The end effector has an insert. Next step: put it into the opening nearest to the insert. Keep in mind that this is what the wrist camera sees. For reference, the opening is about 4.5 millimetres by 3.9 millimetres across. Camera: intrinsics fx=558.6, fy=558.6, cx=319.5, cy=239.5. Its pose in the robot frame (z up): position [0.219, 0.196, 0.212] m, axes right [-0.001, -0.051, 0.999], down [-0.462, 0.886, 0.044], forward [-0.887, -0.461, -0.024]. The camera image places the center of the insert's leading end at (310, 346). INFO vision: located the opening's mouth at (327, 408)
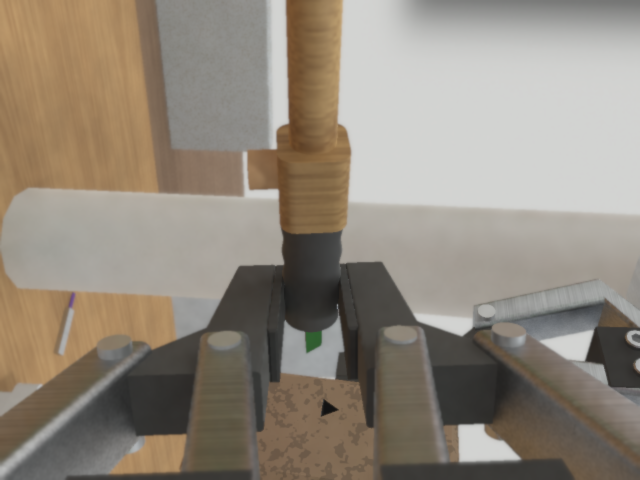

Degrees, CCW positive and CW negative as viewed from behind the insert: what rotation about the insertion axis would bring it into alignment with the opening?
-13°

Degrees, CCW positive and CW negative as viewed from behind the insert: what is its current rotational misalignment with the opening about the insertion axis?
13°

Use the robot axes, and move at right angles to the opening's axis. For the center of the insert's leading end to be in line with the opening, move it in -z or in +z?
+z

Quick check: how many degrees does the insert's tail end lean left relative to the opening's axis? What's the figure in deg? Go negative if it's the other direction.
-1

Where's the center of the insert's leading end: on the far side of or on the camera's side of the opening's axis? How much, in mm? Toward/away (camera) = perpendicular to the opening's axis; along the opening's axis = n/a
Far side, 4 mm

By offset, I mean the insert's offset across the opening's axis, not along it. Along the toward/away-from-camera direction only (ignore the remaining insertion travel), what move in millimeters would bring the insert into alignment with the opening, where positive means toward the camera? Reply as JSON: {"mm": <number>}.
{"mm": 4}

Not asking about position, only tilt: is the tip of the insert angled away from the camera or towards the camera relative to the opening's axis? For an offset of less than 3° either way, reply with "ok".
ok

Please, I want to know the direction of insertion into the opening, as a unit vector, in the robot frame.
[-0.95, 0.32, 0.02]

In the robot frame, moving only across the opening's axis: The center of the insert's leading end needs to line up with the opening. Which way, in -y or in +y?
+y

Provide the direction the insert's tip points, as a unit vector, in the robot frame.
[-0.94, 0.34, 0.00]

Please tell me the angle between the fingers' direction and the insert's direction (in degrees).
65°

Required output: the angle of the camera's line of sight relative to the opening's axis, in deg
30°

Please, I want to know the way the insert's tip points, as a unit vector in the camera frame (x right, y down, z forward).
[-0.02, 0.74, 0.68]

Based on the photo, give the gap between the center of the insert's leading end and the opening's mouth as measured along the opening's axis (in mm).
19 mm

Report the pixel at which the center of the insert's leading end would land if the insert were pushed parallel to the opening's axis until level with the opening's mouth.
(312, 393)

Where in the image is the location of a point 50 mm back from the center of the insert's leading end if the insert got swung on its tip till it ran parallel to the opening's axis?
(304, 159)
